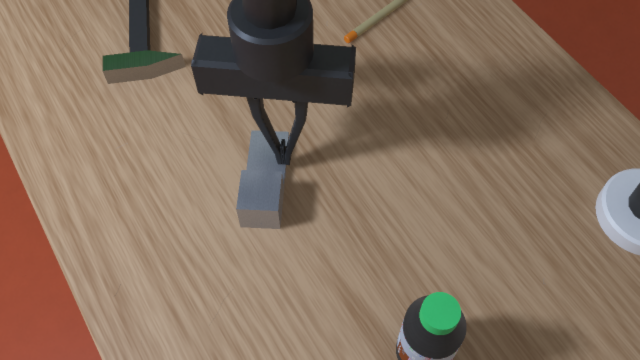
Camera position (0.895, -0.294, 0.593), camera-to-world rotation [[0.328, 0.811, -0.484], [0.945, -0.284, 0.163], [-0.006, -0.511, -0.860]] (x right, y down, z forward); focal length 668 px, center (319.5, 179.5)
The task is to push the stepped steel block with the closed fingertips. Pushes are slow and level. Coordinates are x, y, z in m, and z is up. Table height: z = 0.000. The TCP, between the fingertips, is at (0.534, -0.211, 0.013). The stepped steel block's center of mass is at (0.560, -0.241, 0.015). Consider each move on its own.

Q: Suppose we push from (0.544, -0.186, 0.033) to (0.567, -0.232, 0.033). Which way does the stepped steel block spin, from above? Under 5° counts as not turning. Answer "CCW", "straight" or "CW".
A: CW

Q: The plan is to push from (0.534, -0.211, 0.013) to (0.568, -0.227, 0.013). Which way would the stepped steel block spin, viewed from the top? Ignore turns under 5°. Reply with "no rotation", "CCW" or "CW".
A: CW

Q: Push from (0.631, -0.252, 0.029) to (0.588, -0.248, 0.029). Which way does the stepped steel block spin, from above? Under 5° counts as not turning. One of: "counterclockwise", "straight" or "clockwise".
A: straight

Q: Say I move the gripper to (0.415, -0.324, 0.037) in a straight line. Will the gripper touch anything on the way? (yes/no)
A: no

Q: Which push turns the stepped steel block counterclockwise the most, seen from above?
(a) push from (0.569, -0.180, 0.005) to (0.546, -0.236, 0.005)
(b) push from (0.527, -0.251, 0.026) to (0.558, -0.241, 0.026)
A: (a)

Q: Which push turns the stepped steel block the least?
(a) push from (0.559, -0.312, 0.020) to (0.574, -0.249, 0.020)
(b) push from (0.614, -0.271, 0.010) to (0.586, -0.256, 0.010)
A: (b)
